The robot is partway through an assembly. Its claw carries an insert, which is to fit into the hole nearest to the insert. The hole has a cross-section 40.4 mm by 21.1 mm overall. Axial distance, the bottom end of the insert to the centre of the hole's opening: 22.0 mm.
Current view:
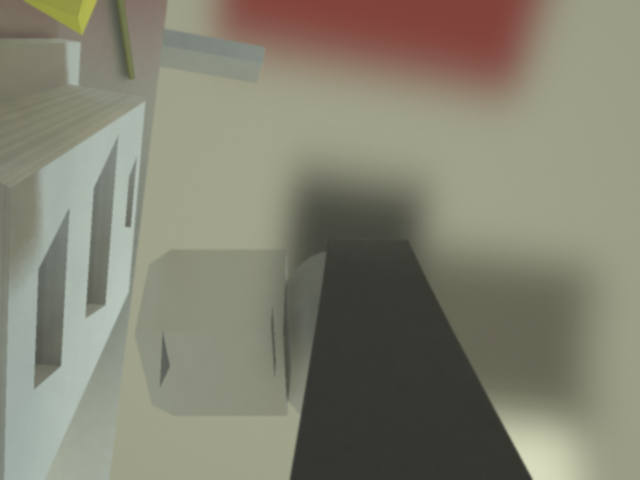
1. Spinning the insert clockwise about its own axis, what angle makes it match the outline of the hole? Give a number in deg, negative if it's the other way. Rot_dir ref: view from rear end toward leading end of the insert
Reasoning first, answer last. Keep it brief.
Across its leading end, its midline runs from [140, 290] to [162, 389]
Matched to the hole, that would run from [146, 279] to [158, 403]
So it's rolled about 17° counterclockwise
Answer: 17
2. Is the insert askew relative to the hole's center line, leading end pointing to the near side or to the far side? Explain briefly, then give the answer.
If it were straight, the insert would be seen about 86° from end-on
It's seen about 75° from end-on
Its rear end leans 86 - 75 = 11° to the near side, so its leading end points to the far side
Answer: Far side
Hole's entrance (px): [51, 309]
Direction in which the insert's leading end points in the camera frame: [-1.00, 0.00, 0.00]
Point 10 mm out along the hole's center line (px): [99, 314]
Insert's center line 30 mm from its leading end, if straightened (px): [286, 356]
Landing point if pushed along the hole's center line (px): [47, 333]
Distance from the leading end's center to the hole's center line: 5.2 mm
